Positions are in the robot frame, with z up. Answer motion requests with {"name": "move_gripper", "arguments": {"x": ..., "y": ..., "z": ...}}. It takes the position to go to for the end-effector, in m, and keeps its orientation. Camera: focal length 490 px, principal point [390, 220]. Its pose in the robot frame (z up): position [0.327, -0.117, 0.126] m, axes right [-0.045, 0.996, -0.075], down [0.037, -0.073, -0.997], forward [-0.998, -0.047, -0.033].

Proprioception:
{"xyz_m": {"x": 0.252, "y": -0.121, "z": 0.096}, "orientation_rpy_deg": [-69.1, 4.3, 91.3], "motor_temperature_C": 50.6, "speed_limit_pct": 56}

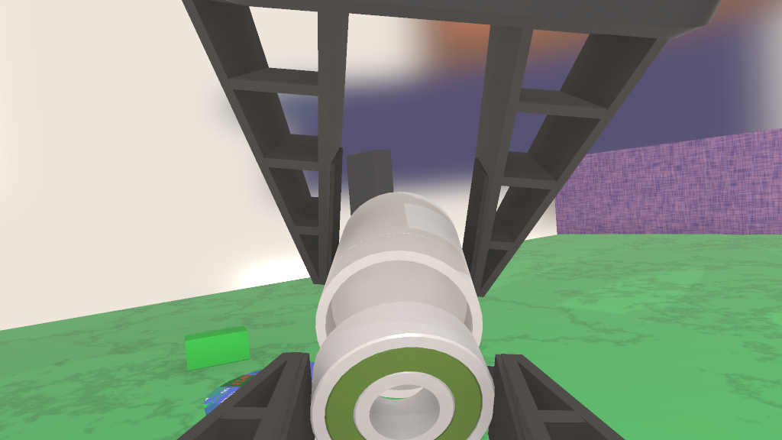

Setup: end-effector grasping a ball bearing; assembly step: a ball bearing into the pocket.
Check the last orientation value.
[-69.1, 4.3, 91.3]

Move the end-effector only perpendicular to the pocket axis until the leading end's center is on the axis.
{"name": "move_gripper", "arguments": {"x": 0.252, "y": -0.121, "z": 0.096}}
